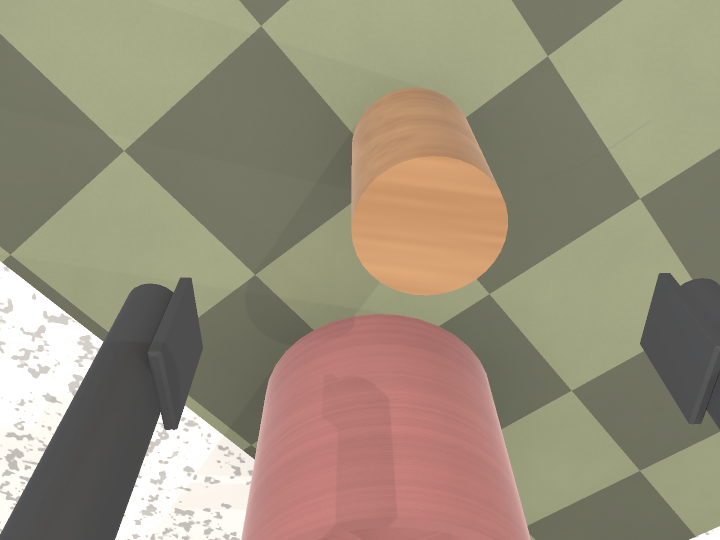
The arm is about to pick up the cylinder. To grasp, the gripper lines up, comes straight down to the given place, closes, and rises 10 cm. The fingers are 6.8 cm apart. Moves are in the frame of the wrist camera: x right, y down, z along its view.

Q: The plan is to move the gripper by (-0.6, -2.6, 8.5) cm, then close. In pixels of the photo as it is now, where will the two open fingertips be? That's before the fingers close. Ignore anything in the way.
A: (250, 201) and (492, 199)

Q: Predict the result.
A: It's held firmly, and lifts cleanly.
